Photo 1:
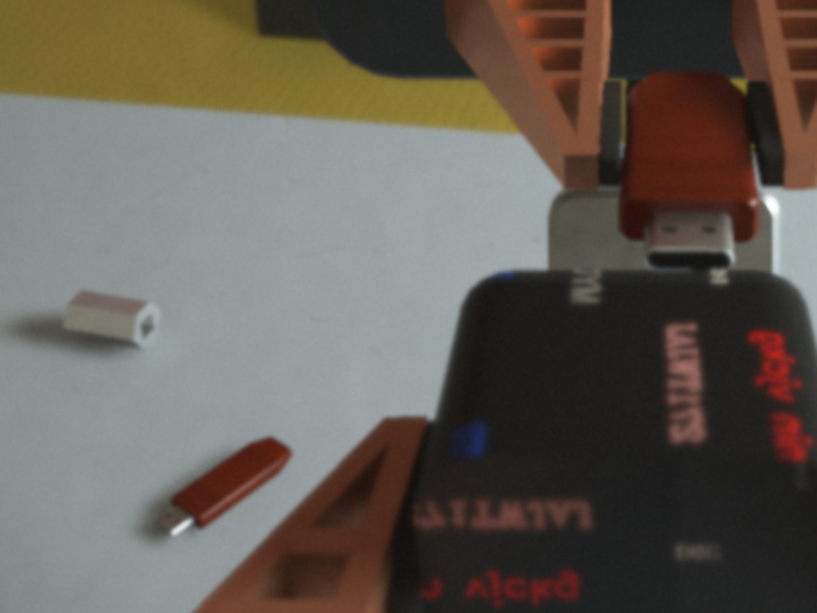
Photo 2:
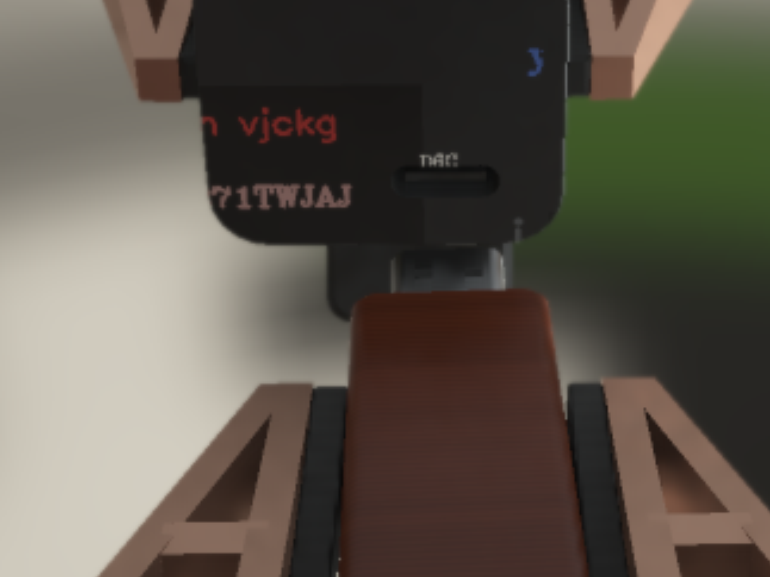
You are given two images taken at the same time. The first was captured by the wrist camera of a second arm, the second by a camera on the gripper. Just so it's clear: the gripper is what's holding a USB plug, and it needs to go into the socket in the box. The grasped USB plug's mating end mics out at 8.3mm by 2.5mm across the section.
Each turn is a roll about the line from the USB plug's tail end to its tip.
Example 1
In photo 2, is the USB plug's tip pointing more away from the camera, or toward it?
away
